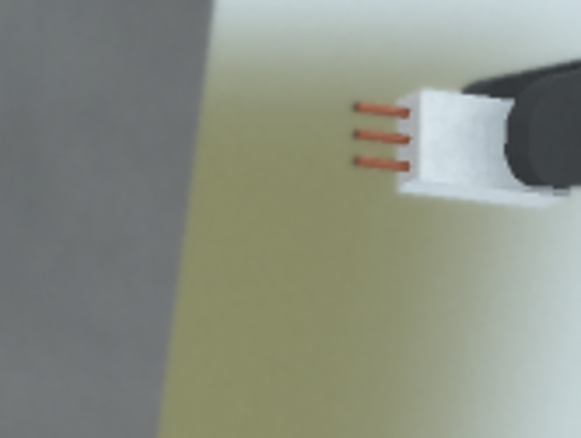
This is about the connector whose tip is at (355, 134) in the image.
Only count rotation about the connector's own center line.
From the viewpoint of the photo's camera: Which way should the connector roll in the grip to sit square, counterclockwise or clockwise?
clockwise
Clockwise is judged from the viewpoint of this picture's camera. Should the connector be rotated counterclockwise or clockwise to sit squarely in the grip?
clockwise
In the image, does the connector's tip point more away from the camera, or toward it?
toward
